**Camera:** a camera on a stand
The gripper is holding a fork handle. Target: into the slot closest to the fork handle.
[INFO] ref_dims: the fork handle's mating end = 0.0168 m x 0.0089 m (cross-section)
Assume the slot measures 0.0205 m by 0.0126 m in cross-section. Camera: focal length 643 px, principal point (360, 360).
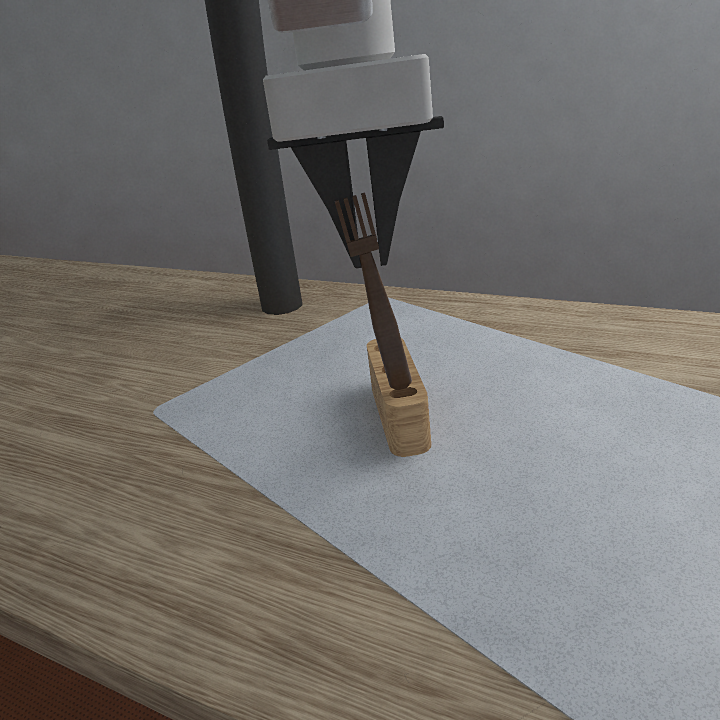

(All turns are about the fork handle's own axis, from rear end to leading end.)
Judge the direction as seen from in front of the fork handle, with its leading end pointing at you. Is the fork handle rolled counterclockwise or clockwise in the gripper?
Clockwise

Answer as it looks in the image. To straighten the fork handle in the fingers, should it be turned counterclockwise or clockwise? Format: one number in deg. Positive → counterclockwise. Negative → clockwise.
-8
